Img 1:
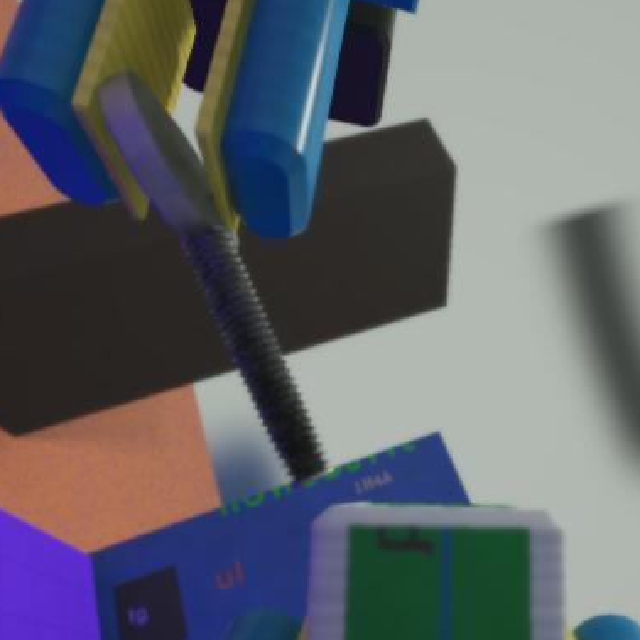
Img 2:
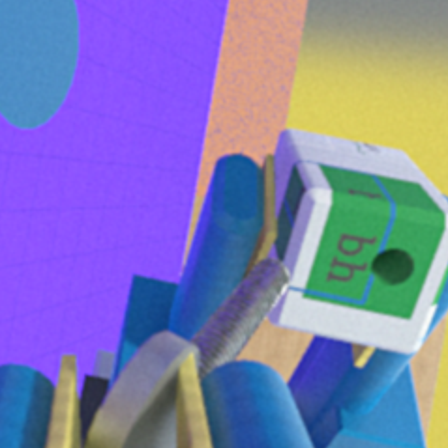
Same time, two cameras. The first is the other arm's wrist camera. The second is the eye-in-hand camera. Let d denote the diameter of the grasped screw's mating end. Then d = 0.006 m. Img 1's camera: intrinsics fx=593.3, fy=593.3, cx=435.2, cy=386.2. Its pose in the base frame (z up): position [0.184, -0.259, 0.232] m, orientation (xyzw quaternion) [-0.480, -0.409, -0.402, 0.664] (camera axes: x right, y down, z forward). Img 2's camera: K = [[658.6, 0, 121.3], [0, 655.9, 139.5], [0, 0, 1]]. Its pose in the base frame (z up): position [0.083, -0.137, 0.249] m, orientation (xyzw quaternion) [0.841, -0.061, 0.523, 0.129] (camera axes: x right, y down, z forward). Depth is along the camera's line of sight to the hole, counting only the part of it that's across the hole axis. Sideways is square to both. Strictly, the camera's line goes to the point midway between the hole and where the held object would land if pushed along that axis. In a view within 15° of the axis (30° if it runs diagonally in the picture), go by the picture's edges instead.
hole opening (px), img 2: (392, 267)
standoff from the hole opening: 0.3 cm
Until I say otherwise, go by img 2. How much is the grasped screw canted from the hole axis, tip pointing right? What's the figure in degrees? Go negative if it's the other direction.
+24
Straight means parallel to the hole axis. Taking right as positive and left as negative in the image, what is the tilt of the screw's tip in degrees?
24°
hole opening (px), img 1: (465, 505)
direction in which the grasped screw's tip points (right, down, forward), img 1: [0.42, 0.90, -0.07]
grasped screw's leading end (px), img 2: (273, 274)
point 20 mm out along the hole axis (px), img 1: (466, 350)
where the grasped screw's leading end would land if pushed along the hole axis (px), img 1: (312, 503)
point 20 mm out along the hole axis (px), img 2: (436, 344)
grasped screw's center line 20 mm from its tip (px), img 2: (220, 340)
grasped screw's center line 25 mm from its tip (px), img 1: (230, 294)
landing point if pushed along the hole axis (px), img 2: (271, 265)
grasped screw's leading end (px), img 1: (313, 480)
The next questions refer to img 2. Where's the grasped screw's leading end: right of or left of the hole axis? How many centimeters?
1.8 cm left
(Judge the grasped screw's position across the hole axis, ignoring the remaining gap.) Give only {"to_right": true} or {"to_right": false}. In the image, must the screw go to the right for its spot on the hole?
{"to_right": true}
